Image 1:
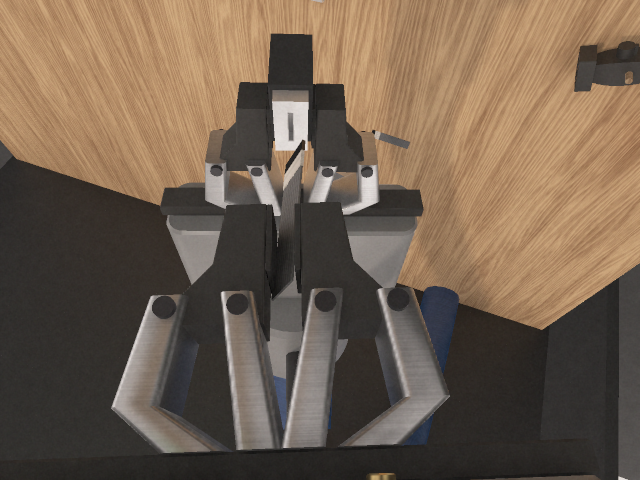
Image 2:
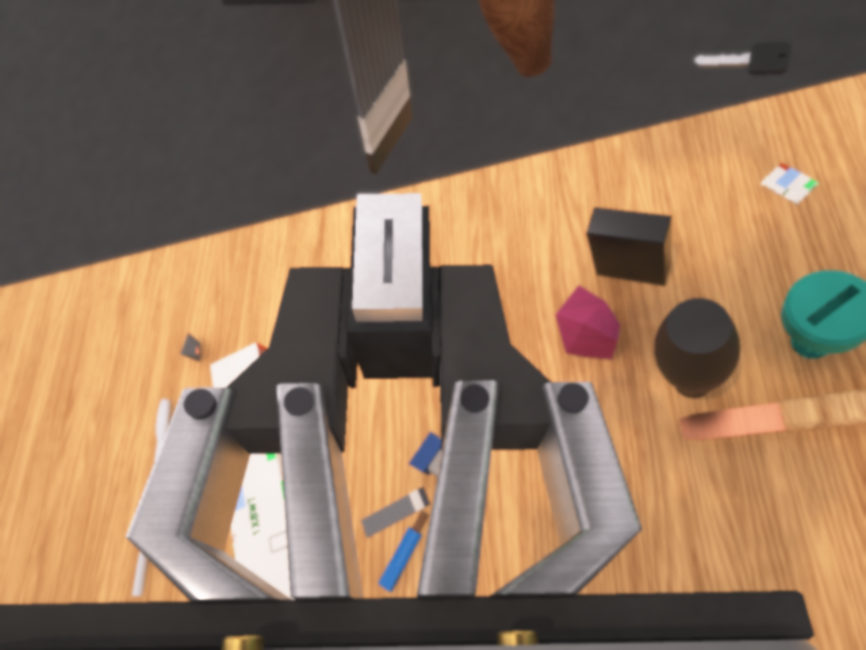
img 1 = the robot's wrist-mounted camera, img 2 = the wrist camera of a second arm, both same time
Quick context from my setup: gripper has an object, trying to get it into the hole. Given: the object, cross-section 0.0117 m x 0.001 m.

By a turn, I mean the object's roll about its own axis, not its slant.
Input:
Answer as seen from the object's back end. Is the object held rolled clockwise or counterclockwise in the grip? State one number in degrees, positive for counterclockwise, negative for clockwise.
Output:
-28
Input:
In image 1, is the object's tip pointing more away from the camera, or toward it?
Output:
away
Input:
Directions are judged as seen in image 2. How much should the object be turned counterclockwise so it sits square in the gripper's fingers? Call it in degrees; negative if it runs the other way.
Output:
+28
